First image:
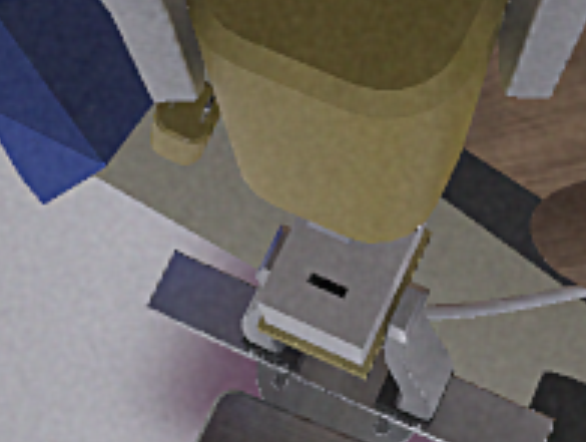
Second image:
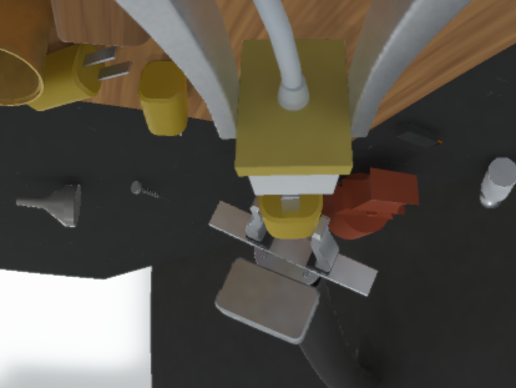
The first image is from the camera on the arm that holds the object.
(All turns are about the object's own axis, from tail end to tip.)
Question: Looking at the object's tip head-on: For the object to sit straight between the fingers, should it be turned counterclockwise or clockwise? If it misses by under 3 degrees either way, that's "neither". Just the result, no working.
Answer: Clockwise

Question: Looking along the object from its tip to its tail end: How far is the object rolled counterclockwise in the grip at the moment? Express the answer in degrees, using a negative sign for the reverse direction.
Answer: 26

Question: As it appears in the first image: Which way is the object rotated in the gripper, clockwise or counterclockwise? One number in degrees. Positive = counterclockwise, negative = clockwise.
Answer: -26

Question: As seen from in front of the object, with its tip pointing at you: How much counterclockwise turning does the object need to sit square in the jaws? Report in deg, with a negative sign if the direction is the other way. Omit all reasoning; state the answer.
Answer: -26
